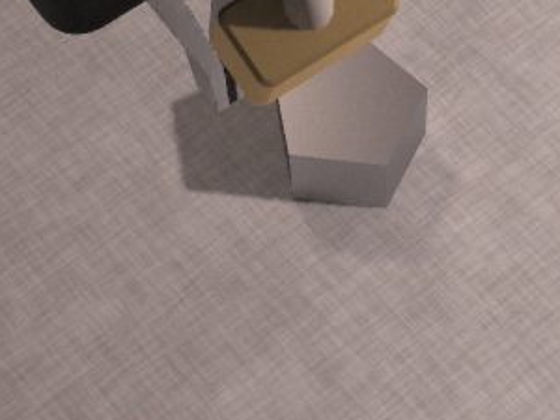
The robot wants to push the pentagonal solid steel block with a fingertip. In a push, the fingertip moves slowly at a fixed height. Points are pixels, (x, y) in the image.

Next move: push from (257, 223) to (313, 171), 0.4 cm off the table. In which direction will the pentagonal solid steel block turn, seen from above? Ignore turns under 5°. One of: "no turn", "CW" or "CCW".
no turn
